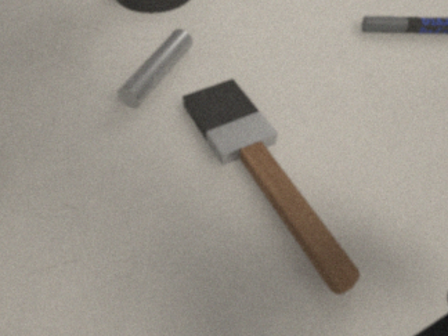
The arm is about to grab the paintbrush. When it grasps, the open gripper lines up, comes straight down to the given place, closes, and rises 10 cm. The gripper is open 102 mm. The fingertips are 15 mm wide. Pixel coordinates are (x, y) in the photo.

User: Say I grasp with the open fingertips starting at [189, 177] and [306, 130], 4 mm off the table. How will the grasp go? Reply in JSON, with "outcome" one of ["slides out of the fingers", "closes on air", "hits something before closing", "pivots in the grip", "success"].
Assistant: {"outcome": "success"}
